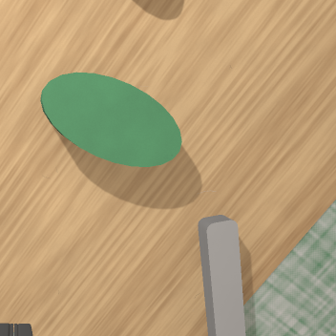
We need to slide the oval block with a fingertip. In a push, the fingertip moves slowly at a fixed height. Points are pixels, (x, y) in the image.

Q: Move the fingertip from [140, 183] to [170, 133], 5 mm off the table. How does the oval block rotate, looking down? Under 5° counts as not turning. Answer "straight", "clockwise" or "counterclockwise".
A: counterclockwise
